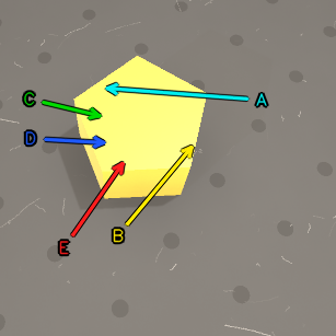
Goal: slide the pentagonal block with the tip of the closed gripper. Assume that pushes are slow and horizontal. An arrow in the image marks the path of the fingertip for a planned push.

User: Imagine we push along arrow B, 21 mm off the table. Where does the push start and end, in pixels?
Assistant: From [127, 224] to [191, 147]

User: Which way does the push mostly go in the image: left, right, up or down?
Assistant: up

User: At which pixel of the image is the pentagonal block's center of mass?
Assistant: [140, 133]

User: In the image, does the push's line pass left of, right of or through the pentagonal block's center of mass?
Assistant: Right of it

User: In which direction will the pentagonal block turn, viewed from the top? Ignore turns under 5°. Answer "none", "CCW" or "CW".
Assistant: CCW
